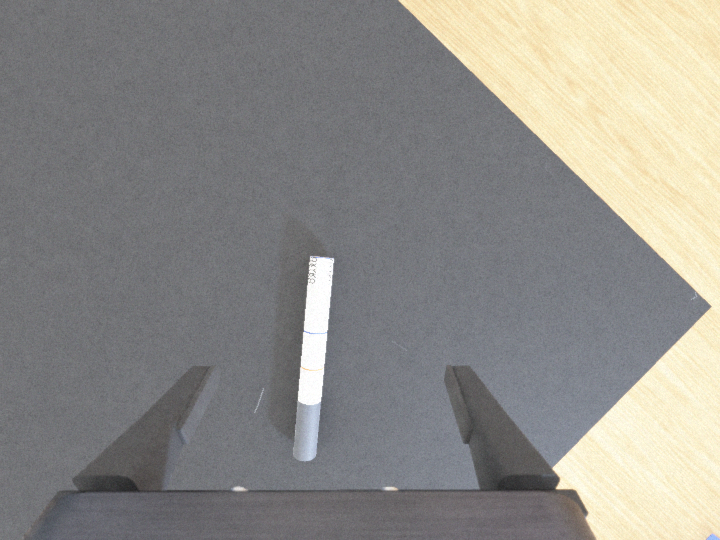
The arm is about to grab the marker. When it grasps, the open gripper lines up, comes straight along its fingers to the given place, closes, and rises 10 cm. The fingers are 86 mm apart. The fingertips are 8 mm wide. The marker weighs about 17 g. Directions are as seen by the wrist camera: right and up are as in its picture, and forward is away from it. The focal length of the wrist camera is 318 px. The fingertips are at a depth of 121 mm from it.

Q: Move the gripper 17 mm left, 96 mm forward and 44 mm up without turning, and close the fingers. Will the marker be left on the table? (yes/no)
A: no

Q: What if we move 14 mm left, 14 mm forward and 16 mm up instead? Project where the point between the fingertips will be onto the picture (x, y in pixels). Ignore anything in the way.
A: (300, 323)

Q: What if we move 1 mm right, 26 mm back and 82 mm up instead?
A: (328, 124)

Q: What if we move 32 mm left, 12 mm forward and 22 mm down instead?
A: (257, 414)

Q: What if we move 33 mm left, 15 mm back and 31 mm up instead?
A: (228, 293)
